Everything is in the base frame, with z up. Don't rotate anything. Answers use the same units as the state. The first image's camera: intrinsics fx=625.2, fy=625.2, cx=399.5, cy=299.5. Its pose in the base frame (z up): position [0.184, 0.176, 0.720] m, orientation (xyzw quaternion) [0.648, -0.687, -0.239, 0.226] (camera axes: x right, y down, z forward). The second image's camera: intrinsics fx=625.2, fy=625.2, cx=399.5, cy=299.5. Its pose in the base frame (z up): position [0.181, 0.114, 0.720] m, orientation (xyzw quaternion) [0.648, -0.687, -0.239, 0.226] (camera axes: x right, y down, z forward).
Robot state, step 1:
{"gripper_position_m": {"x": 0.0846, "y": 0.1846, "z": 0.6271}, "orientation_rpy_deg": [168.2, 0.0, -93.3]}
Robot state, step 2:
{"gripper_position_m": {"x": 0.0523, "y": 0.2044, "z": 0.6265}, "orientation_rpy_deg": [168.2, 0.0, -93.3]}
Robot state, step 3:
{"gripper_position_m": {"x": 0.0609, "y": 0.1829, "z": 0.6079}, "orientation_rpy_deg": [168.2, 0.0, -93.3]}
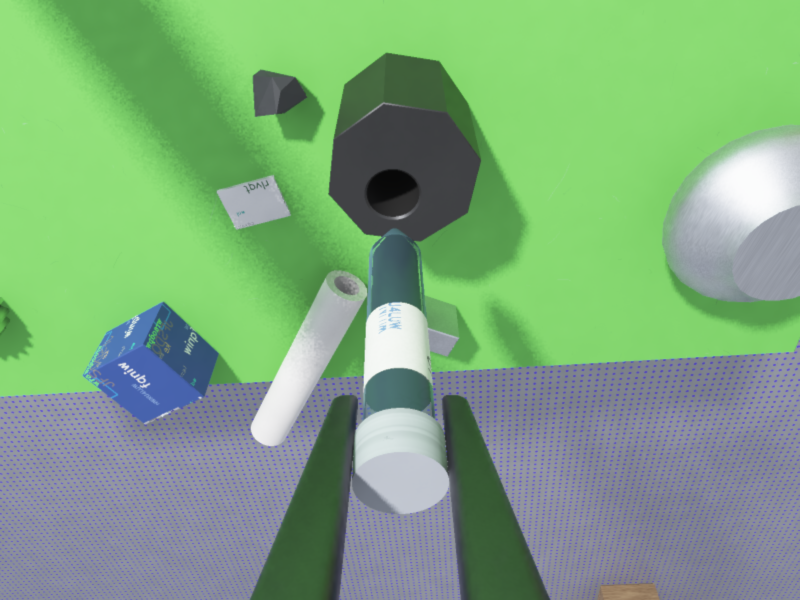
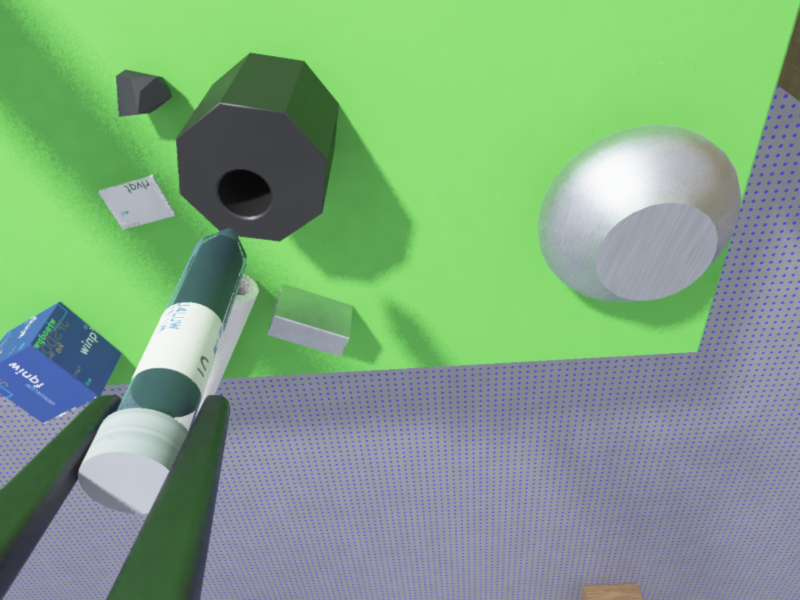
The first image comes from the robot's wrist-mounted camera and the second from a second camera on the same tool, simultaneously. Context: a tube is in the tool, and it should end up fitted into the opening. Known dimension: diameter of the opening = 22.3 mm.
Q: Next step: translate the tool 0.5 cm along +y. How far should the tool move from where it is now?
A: {"x": 0.0000, "y": 0.0050, "z": 0.0000}
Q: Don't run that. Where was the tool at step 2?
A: {"x": 0.0523, "y": 0.2044, "z": 0.6265}
